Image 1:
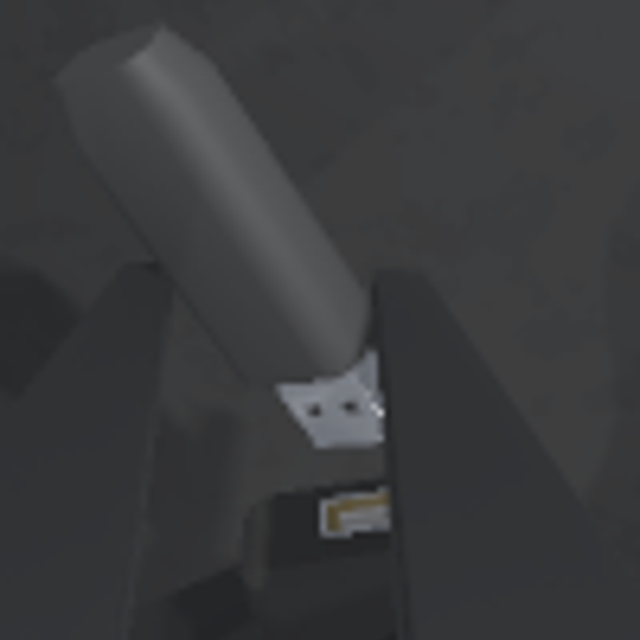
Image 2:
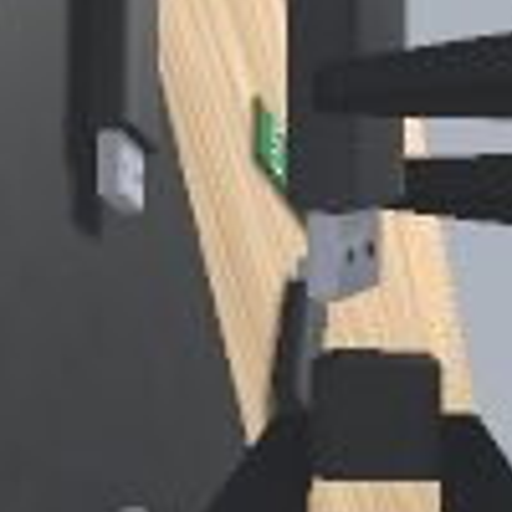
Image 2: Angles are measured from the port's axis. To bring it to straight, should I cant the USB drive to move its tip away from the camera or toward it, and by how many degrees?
Tip toward the camera, 18°

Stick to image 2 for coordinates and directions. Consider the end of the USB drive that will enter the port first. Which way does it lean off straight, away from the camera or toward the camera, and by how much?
Away from the camera, 18°

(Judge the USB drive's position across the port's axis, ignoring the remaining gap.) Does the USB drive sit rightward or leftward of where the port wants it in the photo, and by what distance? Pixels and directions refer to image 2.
Leftward, 3.4 mm
